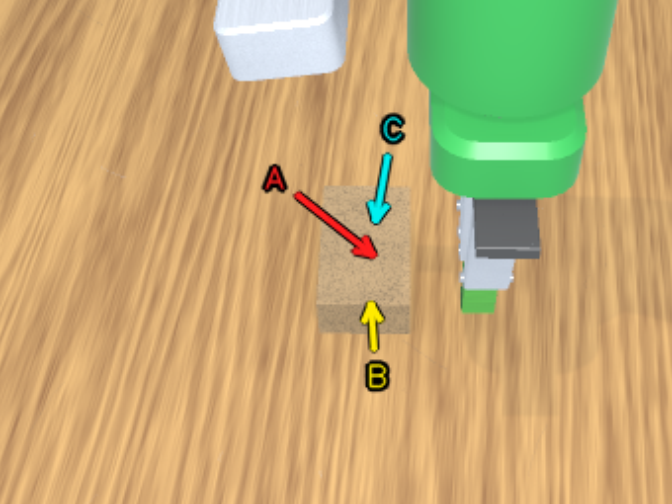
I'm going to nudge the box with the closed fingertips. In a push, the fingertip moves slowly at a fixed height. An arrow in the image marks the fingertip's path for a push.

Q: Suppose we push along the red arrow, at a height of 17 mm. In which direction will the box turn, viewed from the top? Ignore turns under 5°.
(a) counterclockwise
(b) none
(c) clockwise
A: c
